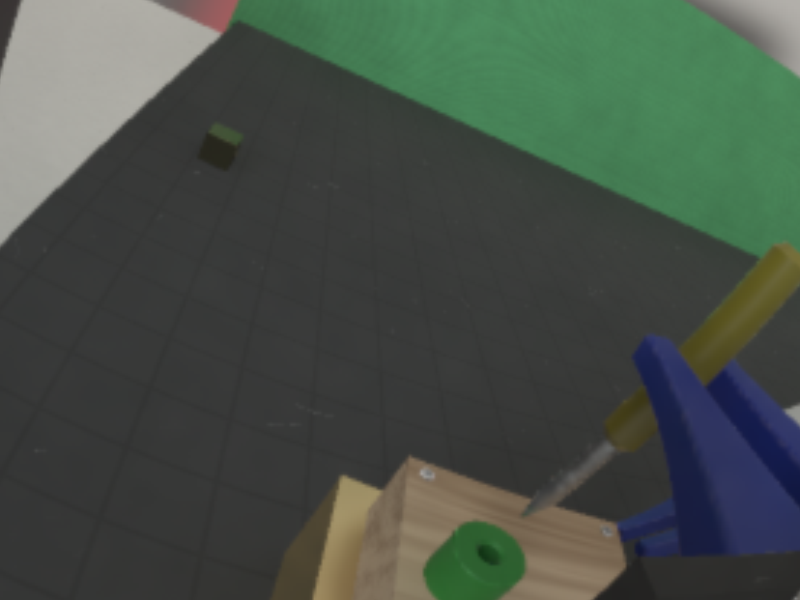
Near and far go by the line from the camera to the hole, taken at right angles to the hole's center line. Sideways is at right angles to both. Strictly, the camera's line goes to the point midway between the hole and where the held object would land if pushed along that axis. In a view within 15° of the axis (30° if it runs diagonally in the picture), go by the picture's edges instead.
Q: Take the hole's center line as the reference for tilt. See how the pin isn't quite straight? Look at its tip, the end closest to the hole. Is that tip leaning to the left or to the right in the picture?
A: Left
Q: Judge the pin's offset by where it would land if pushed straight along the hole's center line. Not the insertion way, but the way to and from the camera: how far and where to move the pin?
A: 4.9 mm closer to the camera
